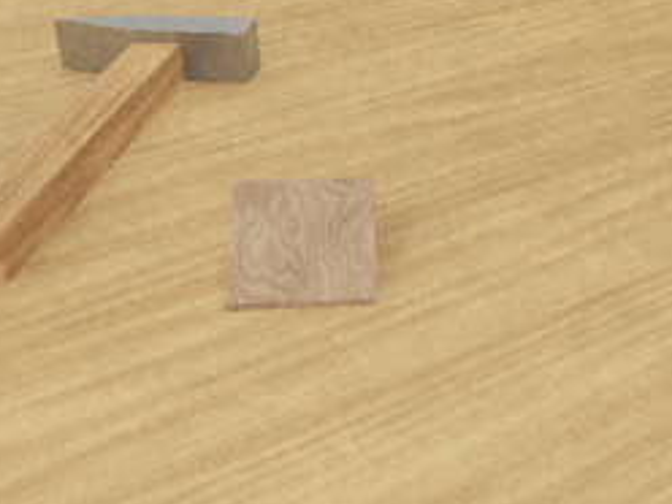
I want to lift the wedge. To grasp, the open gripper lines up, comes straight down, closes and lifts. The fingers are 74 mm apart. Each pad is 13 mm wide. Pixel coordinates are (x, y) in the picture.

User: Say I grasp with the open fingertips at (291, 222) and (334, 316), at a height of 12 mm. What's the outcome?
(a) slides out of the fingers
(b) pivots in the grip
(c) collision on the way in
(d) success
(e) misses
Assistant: c
